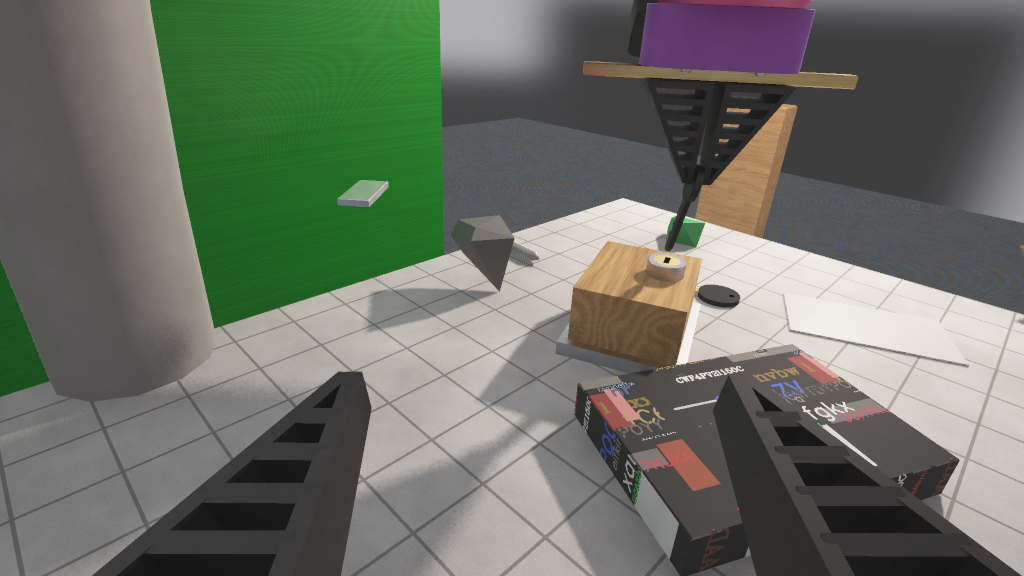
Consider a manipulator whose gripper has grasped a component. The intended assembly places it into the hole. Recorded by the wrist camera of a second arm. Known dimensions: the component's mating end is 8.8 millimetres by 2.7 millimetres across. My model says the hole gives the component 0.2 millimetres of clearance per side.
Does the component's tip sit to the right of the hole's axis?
No
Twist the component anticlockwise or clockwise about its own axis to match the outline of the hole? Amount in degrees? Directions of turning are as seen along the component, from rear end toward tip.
Can't tell exactly from this view: somewhere between 26° clockwise and 3° anticlockwise. I'd look again from closer, or from another side.
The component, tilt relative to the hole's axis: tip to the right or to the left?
Left
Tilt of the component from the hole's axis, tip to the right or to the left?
Left
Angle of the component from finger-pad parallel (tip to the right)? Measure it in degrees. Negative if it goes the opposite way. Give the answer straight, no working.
-10
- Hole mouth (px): (667, 260)
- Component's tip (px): (667, 250)
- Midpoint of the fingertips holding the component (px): (694, 181)
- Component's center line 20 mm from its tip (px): (679, 217)
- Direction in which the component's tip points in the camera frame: [-0.22, 0.86, 0.46]
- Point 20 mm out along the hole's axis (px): (673, 227)
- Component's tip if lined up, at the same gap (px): (669, 249)
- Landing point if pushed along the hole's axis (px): (665, 260)
